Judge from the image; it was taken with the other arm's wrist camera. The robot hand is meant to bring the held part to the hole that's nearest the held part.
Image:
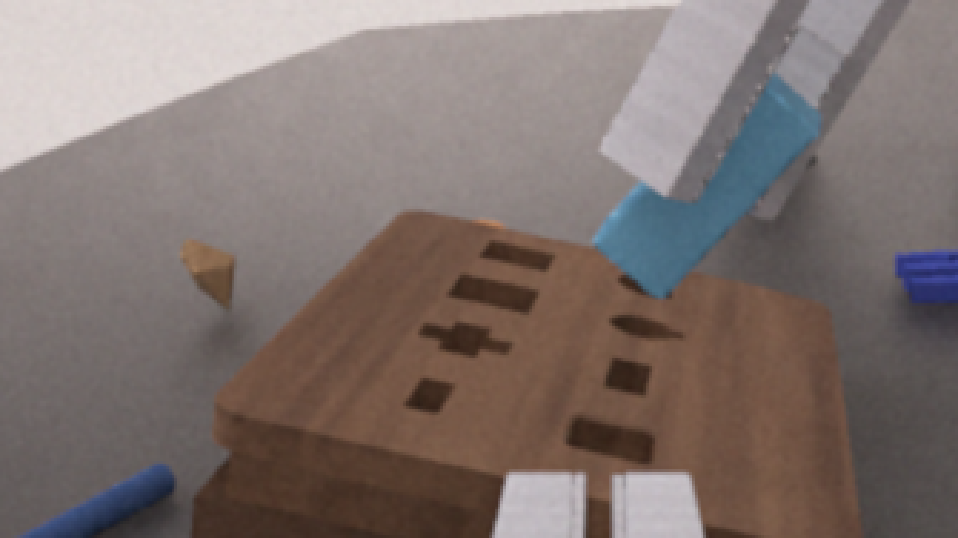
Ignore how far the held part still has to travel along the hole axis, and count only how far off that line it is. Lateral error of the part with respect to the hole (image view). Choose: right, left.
Left
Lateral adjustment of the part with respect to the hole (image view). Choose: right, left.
Right
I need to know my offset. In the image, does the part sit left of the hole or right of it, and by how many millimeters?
Left of it, 2.4 mm
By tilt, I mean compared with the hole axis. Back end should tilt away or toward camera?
away
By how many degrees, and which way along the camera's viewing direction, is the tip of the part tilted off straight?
5° away from the camera
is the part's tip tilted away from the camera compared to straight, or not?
yes
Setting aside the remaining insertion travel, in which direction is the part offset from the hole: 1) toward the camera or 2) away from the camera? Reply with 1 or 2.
1
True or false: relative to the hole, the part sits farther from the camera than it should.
False
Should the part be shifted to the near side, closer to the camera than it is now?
No
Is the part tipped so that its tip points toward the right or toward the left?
Its tip points toward the left.
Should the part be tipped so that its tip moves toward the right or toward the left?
Its tip should move toward the right.
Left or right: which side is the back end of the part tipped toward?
Right
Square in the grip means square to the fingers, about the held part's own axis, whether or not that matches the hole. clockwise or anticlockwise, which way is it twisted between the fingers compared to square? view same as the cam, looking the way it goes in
anticlockwise
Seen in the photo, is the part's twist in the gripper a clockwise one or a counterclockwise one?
It's a counterclockwise twist.
